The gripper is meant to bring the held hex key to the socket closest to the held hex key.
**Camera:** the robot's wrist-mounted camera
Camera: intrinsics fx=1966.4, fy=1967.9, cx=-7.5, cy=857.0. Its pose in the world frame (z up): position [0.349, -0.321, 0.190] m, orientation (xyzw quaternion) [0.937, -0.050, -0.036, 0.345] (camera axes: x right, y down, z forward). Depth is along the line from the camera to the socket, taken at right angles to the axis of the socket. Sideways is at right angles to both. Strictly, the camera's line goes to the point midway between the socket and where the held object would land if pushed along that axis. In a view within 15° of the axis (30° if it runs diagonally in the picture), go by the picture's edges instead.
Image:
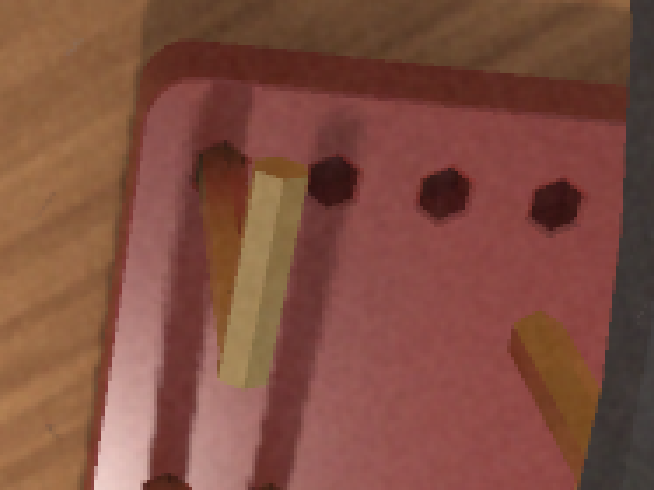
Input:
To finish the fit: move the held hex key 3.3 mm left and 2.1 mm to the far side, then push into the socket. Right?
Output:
Not yet. Swing the held hex key's rear end 4° left, pivoting on its tip. Roll it 5° clockwise, as seen from its rear end. Then make that move, and slide it straight in.

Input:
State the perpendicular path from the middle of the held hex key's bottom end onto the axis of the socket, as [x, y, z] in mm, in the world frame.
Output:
[-2.4, -3.1, 0.0]

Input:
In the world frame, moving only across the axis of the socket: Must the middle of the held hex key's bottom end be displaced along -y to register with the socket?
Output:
Yes

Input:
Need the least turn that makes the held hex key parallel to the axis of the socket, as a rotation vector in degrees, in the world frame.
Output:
[0, -4, 0]

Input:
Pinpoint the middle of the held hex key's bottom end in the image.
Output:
(533, 335)

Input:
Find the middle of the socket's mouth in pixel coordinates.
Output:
(445, 195)

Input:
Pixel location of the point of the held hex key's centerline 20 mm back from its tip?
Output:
(588, 433)

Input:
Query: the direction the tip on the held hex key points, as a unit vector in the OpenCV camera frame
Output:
[-0.03, -0.64, 0.77]

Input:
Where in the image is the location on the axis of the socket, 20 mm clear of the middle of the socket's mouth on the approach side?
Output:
(471, 269)

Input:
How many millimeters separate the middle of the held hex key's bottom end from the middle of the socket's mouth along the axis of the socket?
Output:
42.7 mm

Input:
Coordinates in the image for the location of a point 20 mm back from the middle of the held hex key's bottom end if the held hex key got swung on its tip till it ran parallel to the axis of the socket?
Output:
(573, 435)

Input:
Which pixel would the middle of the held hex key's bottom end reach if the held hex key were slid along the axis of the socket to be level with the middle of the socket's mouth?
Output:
(467, 166)
